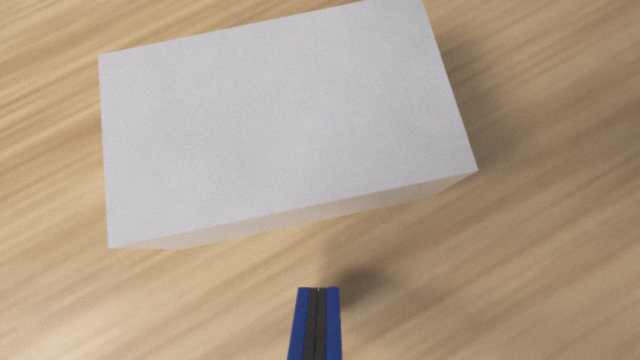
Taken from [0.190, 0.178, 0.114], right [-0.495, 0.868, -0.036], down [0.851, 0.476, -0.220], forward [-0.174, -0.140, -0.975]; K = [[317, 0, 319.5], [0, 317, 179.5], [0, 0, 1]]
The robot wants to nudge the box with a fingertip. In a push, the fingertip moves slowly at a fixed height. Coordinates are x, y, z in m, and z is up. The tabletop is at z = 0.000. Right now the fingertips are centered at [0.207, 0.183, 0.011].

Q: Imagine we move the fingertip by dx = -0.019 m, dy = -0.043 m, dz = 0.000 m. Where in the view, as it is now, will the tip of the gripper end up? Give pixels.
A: [234, 189]

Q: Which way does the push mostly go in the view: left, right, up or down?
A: up

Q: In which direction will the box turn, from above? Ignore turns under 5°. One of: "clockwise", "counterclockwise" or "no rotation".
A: clockwise
